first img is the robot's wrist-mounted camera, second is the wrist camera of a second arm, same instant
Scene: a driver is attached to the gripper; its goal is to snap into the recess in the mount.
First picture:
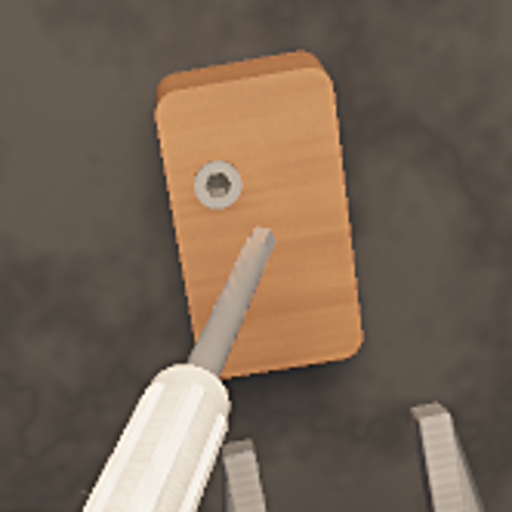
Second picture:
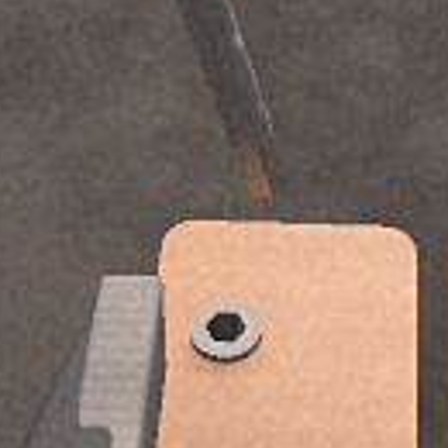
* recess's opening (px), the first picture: [218, 185]
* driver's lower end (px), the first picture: [262, 239]
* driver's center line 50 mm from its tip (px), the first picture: [220, 331]
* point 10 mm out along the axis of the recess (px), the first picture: [220, 197]
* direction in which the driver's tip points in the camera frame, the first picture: [0.20, -0.46, 0.86]
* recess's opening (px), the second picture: [225, 327]
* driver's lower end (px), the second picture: [268, 184]
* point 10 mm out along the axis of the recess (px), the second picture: [223, 286]
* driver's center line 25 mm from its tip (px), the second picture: [219, 48]
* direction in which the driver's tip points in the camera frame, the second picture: [0.17, 0.65, 0.74]
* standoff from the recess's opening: 3.6 cm
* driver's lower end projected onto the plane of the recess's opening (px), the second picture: [272, 344]
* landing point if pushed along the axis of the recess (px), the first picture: [250, 192]

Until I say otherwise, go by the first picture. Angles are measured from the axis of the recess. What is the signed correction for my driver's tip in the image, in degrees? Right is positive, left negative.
-13°

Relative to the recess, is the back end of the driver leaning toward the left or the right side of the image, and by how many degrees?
Toward the left side, 13 degrees

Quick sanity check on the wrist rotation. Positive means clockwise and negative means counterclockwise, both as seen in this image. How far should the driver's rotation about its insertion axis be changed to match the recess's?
-12°

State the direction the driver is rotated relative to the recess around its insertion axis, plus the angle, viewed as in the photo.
clockwise, 12°

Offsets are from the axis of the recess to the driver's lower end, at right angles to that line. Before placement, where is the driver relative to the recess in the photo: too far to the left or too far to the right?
It's too far to the right.

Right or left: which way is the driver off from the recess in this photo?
It's off to the right.

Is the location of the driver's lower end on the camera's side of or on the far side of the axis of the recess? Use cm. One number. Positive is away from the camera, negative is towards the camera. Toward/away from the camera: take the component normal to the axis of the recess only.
0.3
